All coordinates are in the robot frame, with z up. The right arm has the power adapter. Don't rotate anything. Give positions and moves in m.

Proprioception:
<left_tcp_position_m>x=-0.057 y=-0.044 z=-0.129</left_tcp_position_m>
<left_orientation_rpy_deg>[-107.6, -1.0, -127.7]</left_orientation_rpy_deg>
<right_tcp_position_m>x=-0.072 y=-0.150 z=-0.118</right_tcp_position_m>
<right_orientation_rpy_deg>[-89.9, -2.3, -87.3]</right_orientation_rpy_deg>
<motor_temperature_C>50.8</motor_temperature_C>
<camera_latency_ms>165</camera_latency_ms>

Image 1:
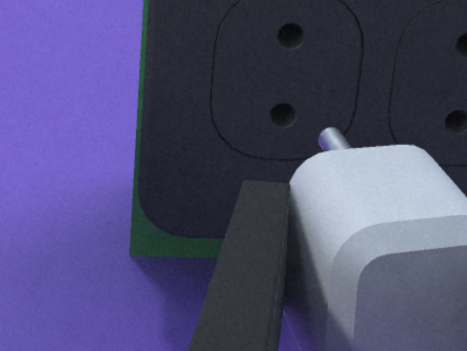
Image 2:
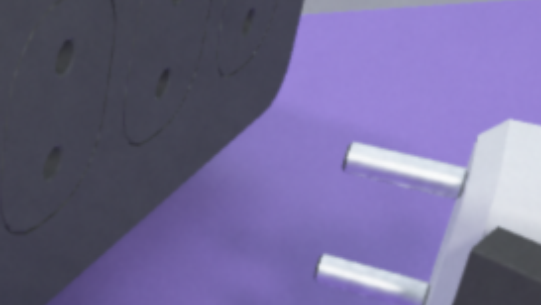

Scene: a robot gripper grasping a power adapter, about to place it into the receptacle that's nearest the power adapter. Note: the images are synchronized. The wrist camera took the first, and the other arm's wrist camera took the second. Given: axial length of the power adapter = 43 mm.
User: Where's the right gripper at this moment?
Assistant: x=-0.072 y=-0.150 z=-0.118
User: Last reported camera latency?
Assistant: 165 ms
